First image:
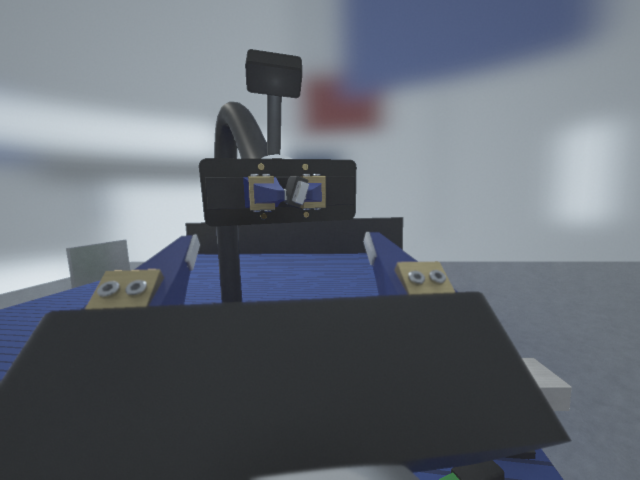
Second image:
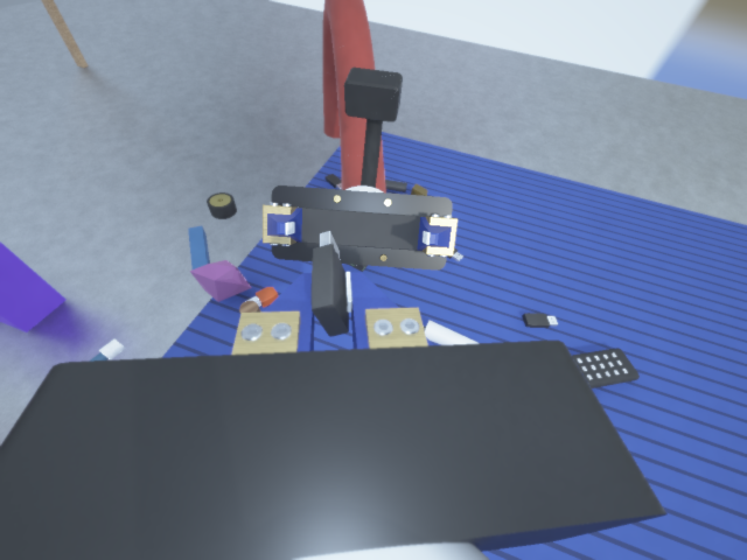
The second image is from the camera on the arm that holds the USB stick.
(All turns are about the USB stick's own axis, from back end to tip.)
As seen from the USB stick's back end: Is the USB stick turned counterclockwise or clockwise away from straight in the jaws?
counterclockwise

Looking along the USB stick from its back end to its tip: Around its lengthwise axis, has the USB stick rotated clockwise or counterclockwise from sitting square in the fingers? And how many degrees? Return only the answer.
20° counterclockwise

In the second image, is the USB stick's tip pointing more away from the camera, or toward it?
away

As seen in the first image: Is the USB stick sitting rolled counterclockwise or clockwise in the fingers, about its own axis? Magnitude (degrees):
20° clockwise
